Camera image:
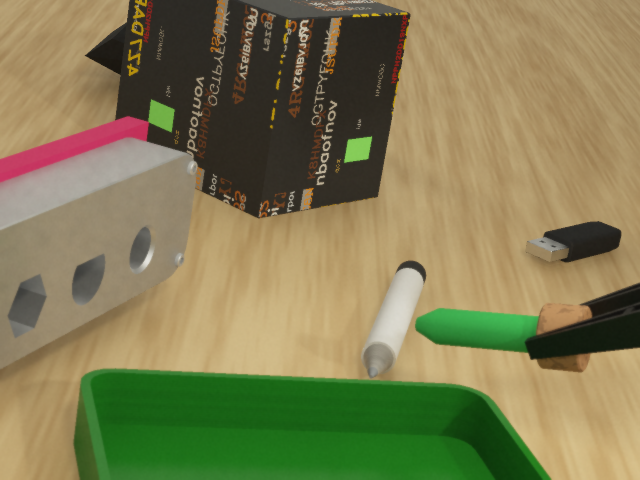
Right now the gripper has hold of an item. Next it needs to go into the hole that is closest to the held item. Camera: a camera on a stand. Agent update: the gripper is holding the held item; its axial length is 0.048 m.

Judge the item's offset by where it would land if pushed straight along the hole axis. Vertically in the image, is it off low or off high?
High
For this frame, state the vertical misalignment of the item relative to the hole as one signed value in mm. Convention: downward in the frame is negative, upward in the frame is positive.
+3 mm
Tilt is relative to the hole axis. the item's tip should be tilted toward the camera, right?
yes
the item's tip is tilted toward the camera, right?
no
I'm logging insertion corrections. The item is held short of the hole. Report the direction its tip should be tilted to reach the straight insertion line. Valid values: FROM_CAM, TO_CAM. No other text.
TO_CAM
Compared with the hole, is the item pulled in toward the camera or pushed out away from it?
Pulled in
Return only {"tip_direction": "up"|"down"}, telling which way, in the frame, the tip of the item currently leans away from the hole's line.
{"tip_direction": "down"}
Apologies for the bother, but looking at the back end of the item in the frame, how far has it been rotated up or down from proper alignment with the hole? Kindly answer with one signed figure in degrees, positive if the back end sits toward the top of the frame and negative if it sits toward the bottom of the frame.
+12°
